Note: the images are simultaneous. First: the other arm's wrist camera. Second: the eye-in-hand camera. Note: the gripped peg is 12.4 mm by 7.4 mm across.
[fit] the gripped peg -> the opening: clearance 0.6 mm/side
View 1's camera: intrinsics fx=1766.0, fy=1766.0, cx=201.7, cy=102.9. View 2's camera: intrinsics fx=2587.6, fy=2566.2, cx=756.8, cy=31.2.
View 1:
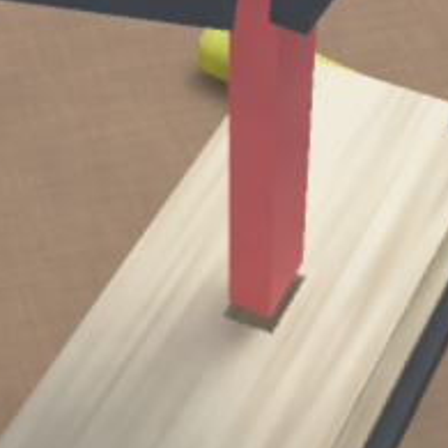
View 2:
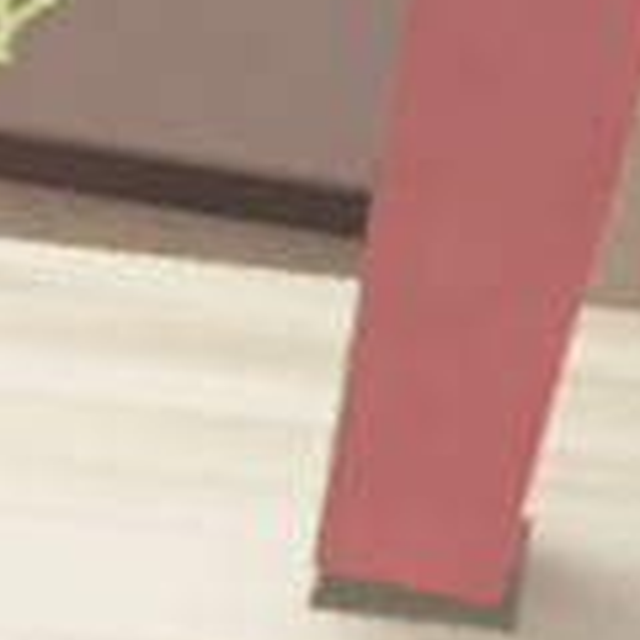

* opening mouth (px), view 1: [264, 295]
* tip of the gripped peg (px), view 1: [266, 280]
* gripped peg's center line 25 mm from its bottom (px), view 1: [268, 188]
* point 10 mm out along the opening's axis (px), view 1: [266, 253]
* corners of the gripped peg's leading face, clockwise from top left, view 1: [262, 244], [303, 261], [269, 318], [228, 300]
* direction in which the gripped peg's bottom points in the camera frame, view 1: [0.01, 0.64, 0.77]
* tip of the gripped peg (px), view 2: [415, 536]
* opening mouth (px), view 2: [422, 560]
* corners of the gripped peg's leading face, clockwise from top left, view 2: [335, 469], [517, 508], [498, 605], [309, 565]
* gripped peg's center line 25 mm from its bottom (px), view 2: [465, 317]
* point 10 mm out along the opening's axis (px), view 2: [419, 485]
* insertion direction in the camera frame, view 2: [-0.08, 0.64, 0.76]
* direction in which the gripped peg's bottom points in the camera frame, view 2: [-0.21, 0.66, 0.72]
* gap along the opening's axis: 3 mm
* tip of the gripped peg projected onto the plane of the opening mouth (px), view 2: [416, 560]
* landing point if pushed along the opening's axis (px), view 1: [265, 293]
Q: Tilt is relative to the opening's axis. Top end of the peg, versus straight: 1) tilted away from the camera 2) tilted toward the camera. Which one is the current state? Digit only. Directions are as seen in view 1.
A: 2
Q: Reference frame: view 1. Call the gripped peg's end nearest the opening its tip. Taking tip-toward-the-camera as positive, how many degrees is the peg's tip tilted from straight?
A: -8 degrees
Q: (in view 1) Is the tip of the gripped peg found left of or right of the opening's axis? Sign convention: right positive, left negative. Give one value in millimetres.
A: 0
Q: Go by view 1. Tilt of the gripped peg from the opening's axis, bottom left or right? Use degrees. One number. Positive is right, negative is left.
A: 0
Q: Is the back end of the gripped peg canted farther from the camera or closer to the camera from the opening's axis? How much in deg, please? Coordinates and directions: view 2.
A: 1° farther
